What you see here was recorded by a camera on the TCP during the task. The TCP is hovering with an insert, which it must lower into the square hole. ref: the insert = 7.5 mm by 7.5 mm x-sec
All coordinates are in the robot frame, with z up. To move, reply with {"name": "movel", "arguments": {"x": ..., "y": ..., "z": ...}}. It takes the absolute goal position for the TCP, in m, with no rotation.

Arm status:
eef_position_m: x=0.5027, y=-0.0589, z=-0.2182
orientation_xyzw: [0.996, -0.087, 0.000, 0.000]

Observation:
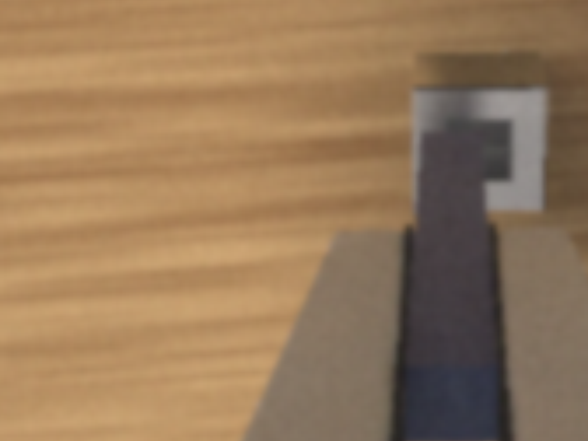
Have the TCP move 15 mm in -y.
{"name": "movel", "arguments": {"x": 0.5027, "y": -0.0739, "z": -0.2182}}
